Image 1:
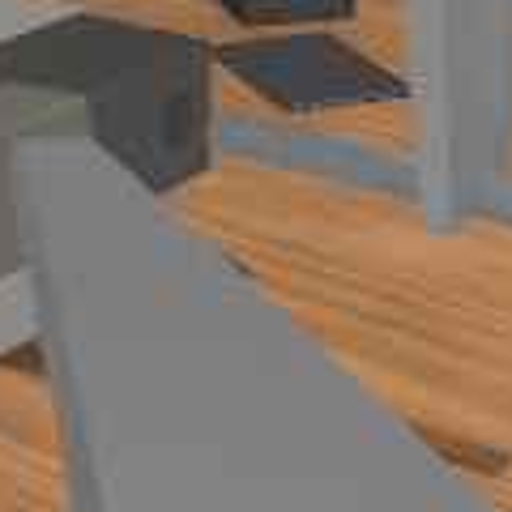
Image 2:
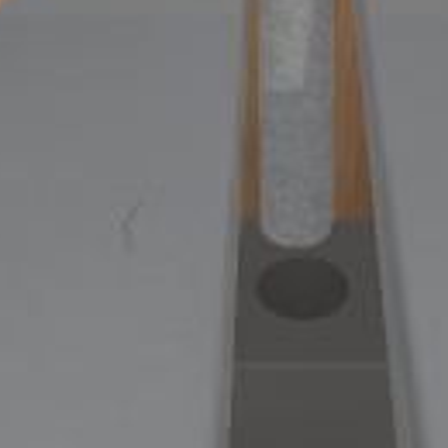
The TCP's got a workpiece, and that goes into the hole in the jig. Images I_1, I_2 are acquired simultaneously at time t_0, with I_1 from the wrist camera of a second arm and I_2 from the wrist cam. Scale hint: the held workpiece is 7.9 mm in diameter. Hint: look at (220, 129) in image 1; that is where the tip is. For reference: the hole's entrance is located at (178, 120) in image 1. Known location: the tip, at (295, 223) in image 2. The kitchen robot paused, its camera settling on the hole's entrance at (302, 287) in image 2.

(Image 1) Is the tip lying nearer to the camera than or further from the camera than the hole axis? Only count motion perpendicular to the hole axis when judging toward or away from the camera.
further

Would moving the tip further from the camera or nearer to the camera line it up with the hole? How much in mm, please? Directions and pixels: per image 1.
nearer, 0.7 mm
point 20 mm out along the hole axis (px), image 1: (275, 144)
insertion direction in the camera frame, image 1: [-0.71, -0.19, 0.68]
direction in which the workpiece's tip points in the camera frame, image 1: [-0.71, -0.19, 0.68]
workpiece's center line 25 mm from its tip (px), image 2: (296, 20)
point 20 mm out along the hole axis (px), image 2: (303, 132)
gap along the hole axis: 8.4 mm
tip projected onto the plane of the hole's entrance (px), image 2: (295, 286)
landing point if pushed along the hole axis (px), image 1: (181, 119)
